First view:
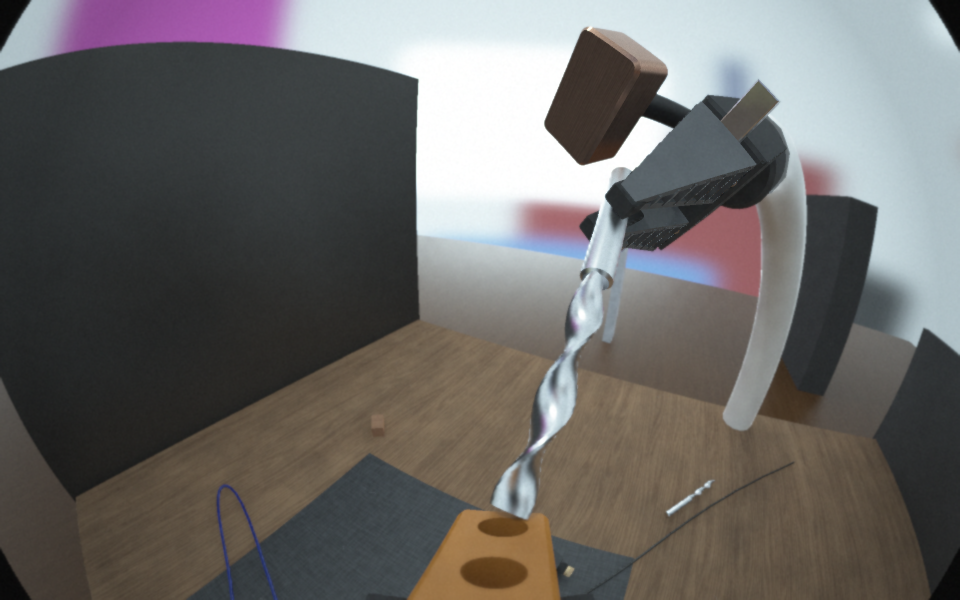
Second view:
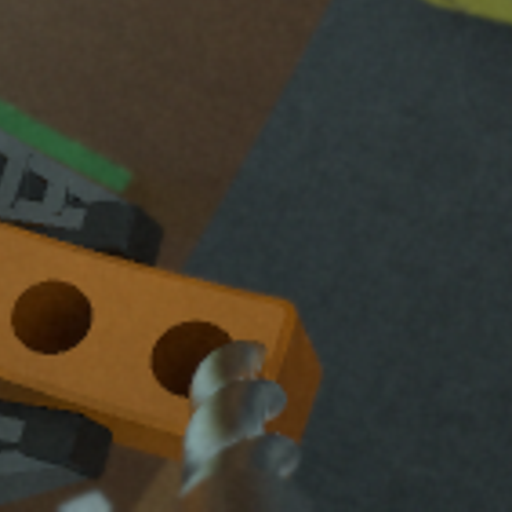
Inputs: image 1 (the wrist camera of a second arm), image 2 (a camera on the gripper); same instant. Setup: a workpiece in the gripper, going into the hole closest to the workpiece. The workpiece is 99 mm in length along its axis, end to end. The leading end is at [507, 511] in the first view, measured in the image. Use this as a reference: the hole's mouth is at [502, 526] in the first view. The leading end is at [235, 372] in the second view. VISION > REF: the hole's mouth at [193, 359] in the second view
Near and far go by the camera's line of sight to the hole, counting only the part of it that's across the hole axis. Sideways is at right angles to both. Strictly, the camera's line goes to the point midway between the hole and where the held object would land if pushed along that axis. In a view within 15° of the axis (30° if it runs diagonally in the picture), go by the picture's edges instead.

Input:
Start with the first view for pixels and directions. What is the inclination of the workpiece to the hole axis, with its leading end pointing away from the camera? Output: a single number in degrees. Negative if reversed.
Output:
-16

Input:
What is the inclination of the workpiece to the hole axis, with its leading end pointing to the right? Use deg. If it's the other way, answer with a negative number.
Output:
-21

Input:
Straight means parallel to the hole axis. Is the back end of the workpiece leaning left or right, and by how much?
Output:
Right, 21°

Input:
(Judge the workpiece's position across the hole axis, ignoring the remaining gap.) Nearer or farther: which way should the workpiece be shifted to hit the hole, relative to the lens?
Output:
Nearer

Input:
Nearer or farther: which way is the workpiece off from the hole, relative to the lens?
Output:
Farther

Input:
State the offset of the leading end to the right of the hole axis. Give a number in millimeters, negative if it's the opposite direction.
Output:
+1
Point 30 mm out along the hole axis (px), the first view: [509, 360]
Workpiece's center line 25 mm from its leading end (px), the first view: [557, 395]
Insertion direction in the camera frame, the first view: [-0.03, 0.97, -0.25]
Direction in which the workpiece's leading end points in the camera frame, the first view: [-0.41, 0.80, -0.43]
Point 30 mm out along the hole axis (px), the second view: [127, 272]
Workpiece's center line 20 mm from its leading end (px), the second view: [237, 412]
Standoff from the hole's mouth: 1 mm
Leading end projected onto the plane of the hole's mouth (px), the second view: [237, 375]
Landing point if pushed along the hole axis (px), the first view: [507, 517]

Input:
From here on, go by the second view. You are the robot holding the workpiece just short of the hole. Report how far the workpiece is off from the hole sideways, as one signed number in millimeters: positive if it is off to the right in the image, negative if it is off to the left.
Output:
+3 mm
